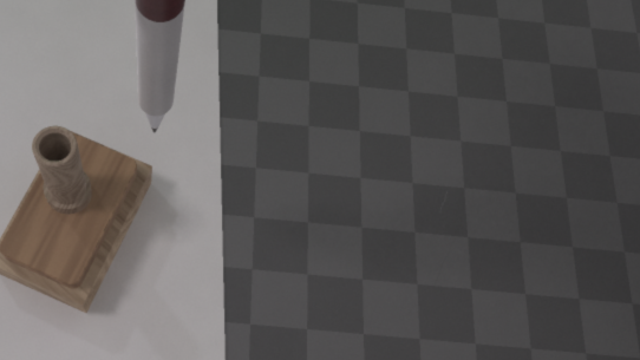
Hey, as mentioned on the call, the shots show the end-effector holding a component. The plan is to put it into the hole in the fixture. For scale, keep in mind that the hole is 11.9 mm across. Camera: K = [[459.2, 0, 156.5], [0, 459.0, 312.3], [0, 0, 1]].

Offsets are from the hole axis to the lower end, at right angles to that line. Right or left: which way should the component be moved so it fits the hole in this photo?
left
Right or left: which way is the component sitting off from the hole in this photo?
right
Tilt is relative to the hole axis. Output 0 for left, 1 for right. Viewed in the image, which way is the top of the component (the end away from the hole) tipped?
0
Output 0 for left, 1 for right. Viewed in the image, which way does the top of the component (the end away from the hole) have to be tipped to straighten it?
1
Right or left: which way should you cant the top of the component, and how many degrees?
Right, 2.3 degrees
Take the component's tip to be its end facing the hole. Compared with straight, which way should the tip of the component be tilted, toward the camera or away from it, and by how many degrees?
Toward the camera, 8.6°
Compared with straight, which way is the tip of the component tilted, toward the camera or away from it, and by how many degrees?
Away from the camera, 8.6°
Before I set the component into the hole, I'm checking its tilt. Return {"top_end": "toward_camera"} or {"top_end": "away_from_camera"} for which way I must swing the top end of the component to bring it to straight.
{"top_end": "away_from_camera"}
